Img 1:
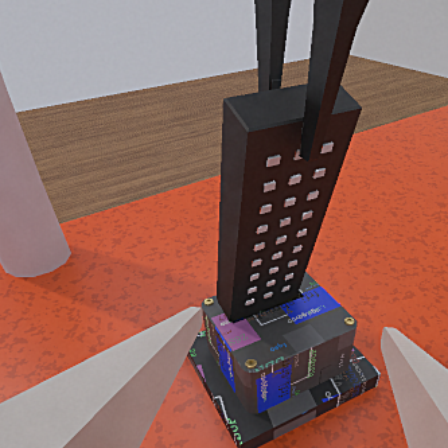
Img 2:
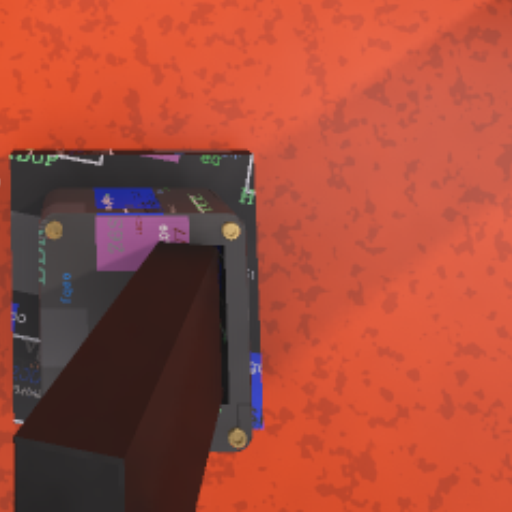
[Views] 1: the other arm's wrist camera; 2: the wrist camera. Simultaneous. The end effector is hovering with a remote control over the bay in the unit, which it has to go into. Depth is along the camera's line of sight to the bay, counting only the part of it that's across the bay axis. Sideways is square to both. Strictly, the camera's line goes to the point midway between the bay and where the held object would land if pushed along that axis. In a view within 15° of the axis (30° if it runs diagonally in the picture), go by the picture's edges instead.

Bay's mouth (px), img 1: (261, 299)
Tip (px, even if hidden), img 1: (257, 298)
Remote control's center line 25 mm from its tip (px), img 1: (261, 274)
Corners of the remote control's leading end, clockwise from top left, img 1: (217, 299), (281, 276), (295, 296), (230, 322)
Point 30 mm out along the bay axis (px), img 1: (260, 260)
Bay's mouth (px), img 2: (192, 324)
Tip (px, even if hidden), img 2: (190, 316)
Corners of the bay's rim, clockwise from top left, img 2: (155, 245), (224, 245), (229, 404), (159, 403)
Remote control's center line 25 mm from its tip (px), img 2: (177, 347)
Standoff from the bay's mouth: 3.0 mm
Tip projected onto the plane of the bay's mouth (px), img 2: (188, 313)
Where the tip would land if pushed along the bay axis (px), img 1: (257, 301)
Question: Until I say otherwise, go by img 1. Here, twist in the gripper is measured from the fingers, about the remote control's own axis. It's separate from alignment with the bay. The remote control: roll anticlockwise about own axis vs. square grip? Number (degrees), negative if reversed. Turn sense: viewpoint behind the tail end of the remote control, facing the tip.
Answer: 0
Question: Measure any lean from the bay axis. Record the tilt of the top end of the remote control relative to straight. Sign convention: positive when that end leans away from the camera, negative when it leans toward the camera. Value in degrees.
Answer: -16°
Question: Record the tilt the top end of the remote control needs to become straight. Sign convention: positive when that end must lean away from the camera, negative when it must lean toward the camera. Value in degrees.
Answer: 16°
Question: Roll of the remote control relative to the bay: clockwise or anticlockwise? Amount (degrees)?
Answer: 0 deg
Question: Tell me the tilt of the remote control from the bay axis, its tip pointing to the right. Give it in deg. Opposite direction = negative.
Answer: -8
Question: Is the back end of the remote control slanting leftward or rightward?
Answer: It slants rightward.
